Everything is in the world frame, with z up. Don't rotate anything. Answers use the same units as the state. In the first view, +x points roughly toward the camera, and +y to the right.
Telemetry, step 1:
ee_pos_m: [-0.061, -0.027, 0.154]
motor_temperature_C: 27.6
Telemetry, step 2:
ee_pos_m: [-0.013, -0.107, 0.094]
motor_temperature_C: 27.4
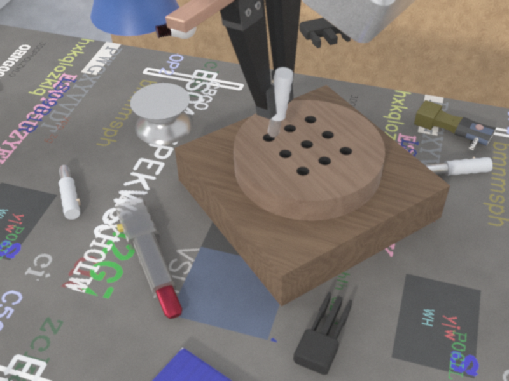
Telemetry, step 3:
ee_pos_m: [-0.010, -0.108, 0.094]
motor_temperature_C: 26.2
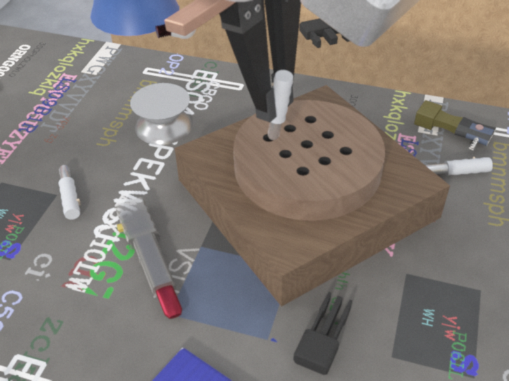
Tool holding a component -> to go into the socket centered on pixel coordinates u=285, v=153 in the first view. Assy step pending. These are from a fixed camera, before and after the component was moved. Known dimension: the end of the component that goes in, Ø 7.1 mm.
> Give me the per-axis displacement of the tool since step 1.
[0.051, -0.081, -0.060]
